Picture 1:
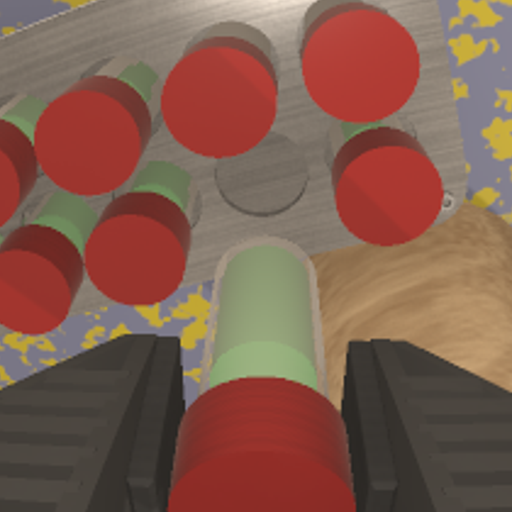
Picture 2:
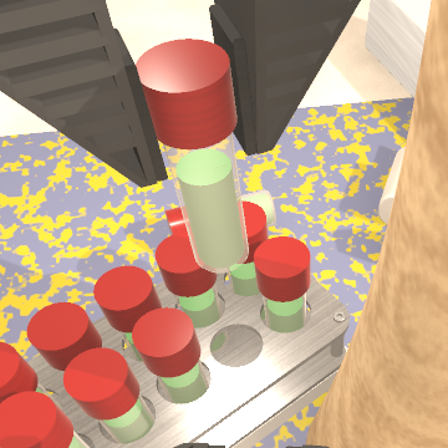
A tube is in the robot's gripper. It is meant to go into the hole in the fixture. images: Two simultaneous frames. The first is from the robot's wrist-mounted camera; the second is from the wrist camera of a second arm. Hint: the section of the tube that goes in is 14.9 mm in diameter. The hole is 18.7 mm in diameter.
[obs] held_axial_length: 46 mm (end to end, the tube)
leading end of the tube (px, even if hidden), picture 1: (265, 278)
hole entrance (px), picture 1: (261, 174)
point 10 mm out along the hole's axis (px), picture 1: (260, 193)
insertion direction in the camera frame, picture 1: [-0.06, -0.57, 0.82]
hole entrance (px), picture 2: (236, 345)
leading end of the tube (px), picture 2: (222, 254)
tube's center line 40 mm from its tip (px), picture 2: (188, 96)
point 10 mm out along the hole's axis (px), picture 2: (232, 326)
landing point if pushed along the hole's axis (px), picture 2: (241, 345)
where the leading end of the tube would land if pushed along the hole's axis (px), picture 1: (268, 179)
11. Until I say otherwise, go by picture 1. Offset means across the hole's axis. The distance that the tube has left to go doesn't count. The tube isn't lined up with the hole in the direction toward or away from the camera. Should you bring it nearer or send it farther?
Nearer
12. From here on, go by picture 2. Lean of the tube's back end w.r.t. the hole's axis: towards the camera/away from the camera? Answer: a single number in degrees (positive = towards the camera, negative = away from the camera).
0
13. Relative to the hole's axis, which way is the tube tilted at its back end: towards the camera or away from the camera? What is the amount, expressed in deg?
0°
